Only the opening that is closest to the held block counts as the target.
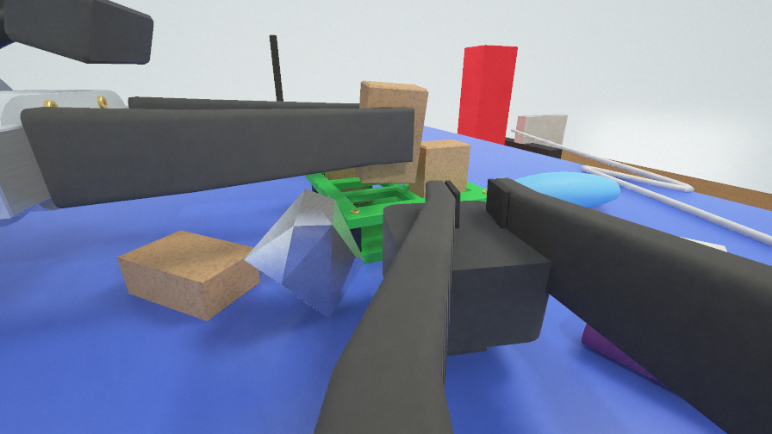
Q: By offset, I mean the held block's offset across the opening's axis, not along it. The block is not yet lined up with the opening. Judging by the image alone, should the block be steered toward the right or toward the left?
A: Toward the left
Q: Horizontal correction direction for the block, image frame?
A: left
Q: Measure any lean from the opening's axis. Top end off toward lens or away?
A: toward
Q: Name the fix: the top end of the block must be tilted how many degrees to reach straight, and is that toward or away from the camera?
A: 5 degrees away from the camera
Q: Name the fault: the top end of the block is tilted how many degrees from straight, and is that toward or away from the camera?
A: 5 degrees toward the camera
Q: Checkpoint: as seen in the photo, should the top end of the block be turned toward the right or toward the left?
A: left
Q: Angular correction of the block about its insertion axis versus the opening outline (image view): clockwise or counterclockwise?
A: counterclockwise
